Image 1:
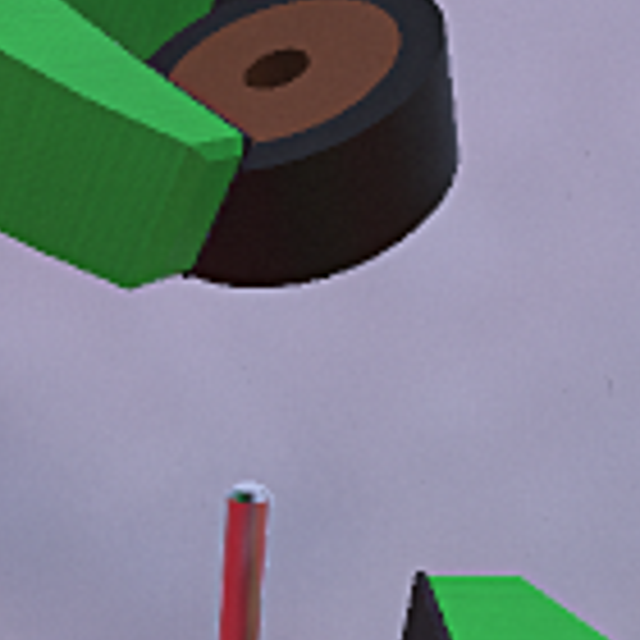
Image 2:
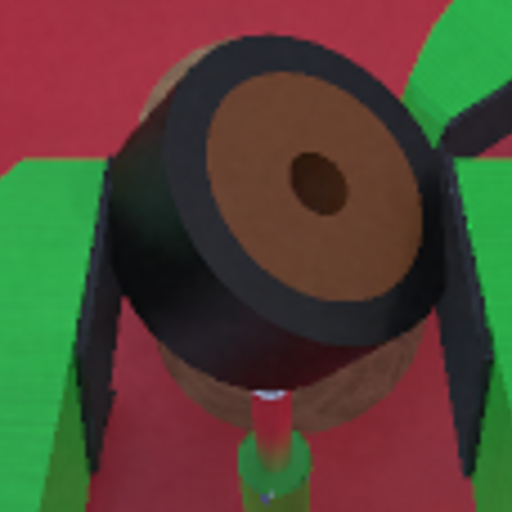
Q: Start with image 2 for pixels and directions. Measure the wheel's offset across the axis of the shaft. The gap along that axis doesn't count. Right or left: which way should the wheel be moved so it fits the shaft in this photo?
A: right
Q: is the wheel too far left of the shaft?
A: yes
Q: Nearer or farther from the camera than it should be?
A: farther
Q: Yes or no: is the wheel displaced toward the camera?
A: No
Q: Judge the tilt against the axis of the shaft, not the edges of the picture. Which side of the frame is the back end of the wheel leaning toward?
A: Right
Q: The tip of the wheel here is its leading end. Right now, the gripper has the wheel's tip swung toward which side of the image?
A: Left
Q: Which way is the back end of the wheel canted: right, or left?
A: It's canted right.
